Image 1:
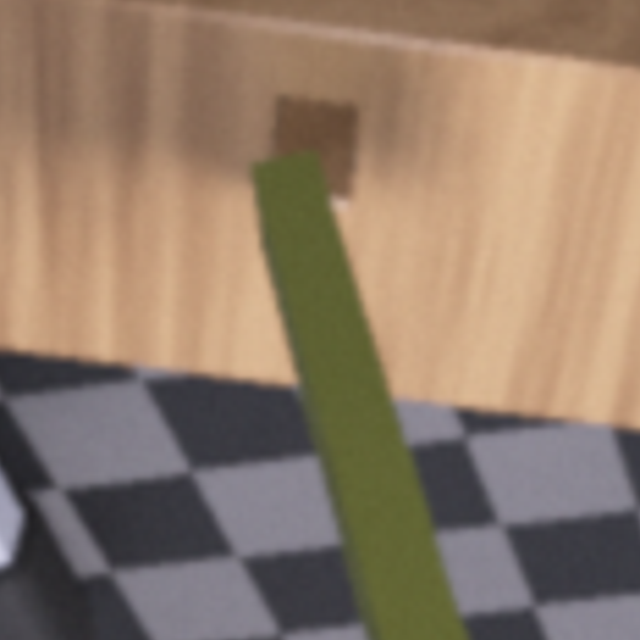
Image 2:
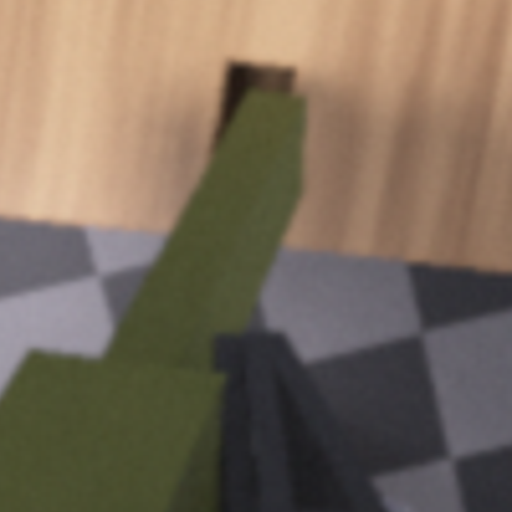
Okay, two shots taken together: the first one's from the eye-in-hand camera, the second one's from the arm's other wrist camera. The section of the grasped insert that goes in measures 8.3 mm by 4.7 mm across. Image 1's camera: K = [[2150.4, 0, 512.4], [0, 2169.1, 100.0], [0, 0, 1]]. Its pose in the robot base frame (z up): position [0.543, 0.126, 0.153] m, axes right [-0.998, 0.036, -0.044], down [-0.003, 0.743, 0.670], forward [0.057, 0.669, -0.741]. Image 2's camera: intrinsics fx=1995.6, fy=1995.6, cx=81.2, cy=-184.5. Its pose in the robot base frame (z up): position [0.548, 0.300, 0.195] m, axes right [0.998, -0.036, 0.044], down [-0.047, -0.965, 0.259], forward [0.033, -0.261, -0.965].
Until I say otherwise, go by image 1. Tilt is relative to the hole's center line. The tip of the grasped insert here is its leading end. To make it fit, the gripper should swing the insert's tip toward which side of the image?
Right
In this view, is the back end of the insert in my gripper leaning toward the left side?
No
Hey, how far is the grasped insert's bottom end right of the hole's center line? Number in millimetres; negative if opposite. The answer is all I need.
-1.2
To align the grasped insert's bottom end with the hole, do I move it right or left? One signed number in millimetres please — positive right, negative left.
+1.2
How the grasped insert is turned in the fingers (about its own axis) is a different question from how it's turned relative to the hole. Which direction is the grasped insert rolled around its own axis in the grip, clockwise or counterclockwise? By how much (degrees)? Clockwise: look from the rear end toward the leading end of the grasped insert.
0°
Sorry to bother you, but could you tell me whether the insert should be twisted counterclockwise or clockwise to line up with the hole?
Clockwise
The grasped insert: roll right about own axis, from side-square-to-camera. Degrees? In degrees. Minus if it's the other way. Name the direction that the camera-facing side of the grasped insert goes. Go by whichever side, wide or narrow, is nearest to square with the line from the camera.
+7
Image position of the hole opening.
(312, 153)
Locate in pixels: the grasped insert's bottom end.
(287, 198)
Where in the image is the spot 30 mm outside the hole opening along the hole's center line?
(257, 490)
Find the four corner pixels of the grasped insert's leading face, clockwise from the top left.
(249, 162), (316, 149), (323, 232), (259, 245)
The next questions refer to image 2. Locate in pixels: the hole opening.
(254, 118)
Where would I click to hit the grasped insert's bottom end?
(277, 141)
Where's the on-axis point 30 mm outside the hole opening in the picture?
(309, 294)
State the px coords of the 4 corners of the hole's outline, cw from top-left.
(228, 61), (298, 69), (279, 174), (210, 166)
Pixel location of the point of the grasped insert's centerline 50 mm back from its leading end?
(117, 466)
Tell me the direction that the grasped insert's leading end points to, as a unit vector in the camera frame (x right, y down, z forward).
[0.28, -0.22, 0.93]
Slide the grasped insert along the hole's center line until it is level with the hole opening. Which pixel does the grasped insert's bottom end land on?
(269, 118)
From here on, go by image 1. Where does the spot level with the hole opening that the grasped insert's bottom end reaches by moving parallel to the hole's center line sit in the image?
(295, 152)
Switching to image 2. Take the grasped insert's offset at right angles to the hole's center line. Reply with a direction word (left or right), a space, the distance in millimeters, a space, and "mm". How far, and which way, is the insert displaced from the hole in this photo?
right 1.2 mm
